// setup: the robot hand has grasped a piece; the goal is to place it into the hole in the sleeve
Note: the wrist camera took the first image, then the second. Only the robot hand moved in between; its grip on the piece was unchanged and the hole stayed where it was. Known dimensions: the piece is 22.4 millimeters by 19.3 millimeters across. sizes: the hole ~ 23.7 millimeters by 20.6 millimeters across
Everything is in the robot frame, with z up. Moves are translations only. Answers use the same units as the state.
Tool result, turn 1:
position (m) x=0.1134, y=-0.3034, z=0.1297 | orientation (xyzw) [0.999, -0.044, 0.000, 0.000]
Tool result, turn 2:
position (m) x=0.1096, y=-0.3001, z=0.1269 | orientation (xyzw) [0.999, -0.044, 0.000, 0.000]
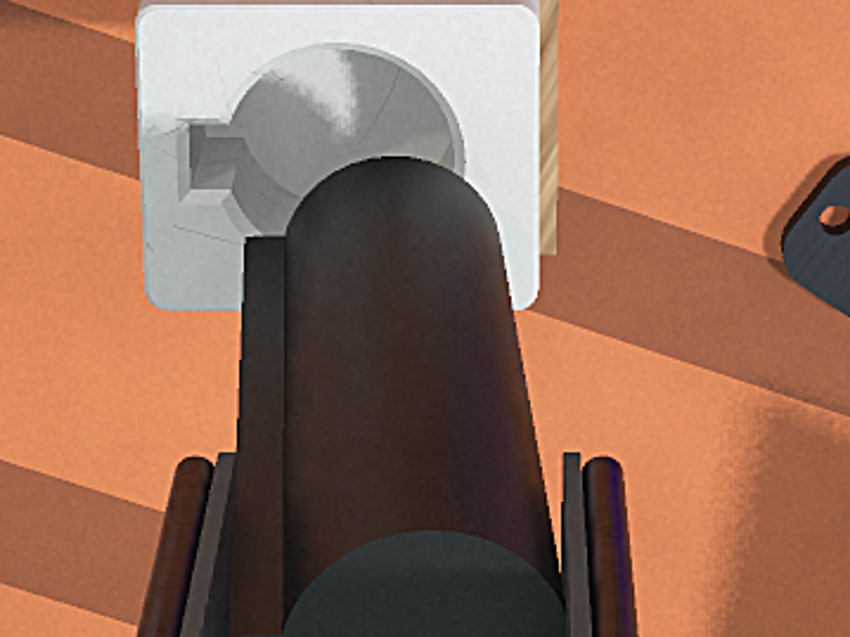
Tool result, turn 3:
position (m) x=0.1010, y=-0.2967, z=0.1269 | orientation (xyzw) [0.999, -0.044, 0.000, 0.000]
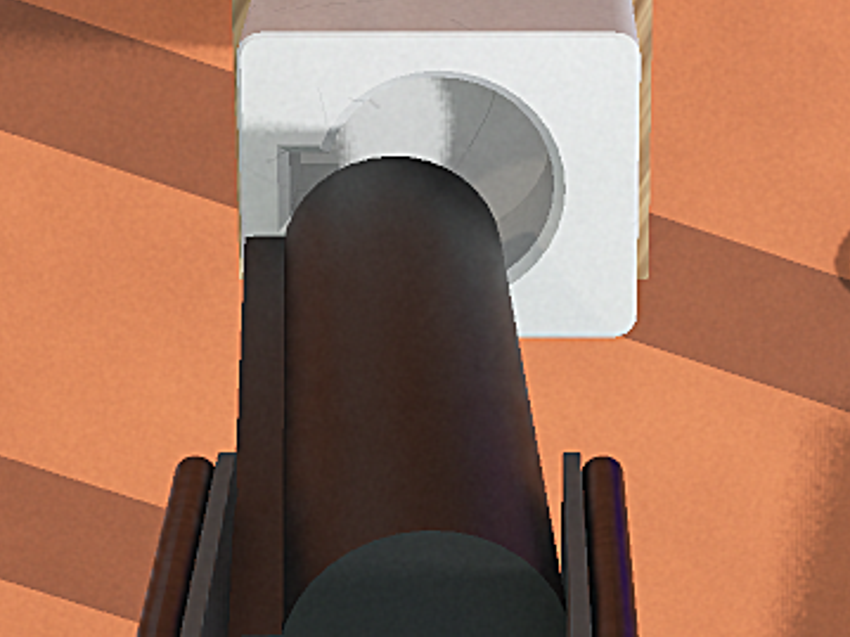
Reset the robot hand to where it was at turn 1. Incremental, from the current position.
x=0.0124, y=-0.0067, z=0.0028

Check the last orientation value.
[0.999, -0.044, 0.000, 0.000]
